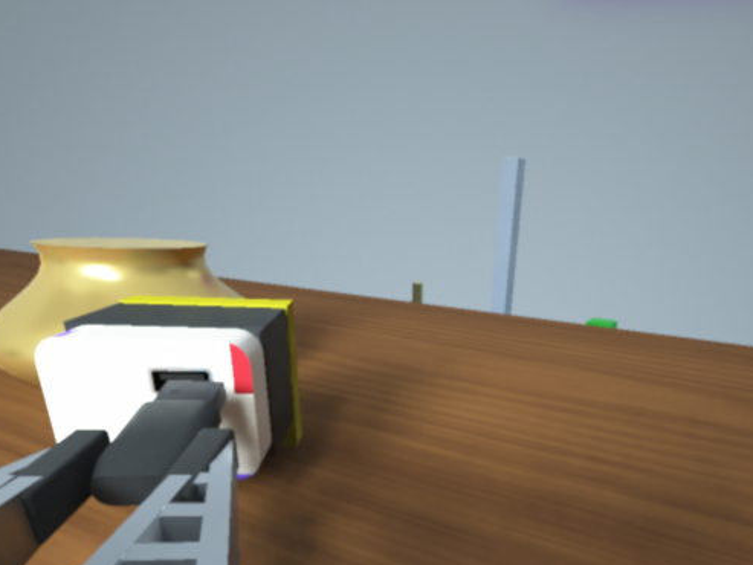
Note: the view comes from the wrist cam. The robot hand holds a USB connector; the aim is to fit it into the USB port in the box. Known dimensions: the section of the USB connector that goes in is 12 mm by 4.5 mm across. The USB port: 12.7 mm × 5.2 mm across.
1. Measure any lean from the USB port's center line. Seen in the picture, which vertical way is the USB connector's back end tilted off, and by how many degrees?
Down, 9.0°
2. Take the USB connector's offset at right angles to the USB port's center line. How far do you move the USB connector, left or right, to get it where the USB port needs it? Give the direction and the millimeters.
5 mm left
